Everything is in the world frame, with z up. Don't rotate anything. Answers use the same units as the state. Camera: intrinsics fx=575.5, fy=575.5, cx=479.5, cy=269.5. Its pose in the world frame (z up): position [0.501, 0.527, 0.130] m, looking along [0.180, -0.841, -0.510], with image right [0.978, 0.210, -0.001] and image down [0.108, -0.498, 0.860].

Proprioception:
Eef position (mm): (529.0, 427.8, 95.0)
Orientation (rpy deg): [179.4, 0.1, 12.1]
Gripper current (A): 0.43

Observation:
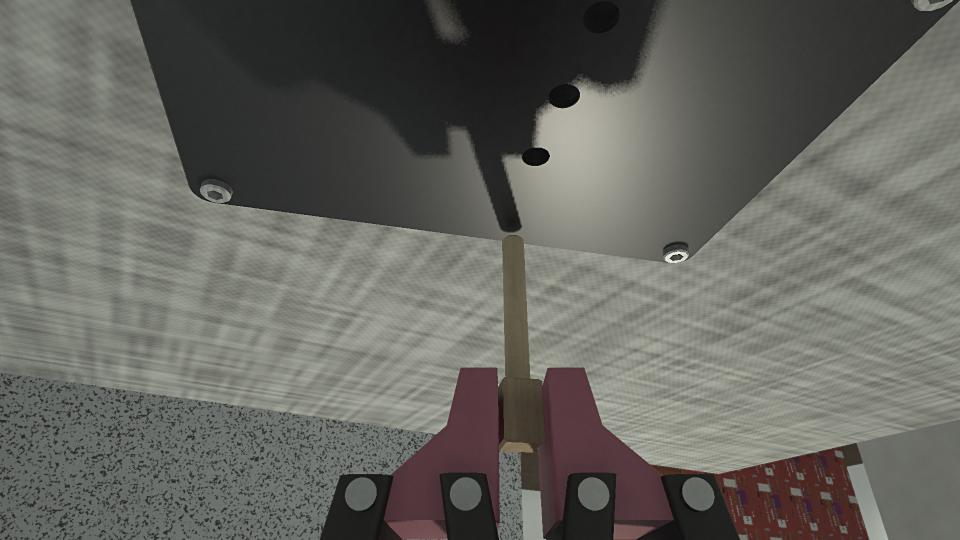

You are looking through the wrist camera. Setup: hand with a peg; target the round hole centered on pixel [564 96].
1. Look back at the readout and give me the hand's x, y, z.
(529.0, 427.8, 95.0)
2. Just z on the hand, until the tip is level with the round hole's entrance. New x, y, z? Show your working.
Now at (529.0, 427.8, 95.0)
Move by (0.0, 0.0, -2.0)
x: 529.0 + 0.0 = 529.0
y: 427.8 + 0.0 = 427.8
z: 95.0 - 2.0 = 93.0
So: (529.0, 427.8, 93.0)
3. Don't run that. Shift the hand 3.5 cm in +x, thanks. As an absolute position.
(564.0, 427.8, 95.0)
